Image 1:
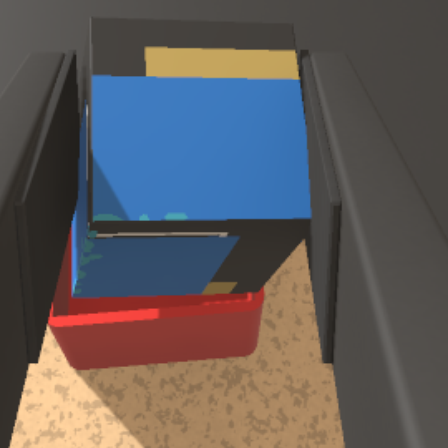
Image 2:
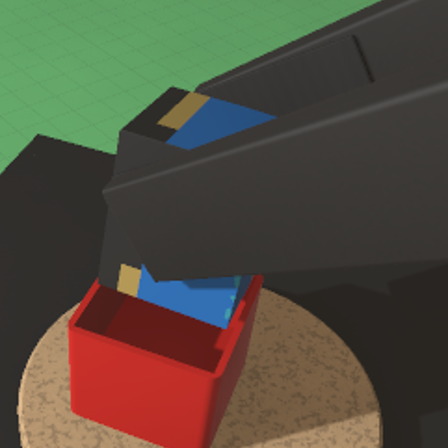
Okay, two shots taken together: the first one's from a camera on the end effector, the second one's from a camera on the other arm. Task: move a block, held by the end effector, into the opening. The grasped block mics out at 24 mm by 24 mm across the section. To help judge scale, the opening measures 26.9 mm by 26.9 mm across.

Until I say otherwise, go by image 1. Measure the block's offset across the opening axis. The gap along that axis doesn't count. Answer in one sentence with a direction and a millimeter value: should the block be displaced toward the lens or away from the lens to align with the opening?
It should be displaced 1.7 mm away from the lens.
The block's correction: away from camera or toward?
Away from the camera.
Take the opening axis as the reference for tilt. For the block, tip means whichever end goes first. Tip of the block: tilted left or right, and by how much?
Left by 11°
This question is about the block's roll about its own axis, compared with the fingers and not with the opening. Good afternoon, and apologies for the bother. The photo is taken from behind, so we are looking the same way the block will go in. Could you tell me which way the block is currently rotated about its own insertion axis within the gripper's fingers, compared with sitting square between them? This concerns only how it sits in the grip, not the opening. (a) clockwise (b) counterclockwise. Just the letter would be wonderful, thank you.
b
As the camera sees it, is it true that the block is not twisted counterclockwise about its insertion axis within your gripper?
No
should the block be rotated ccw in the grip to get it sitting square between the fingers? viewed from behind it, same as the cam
no
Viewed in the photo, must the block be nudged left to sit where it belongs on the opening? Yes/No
Yes
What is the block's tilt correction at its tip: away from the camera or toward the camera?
The tip needs 3° toward the camera.
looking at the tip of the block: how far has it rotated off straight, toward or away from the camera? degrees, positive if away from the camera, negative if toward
+3°
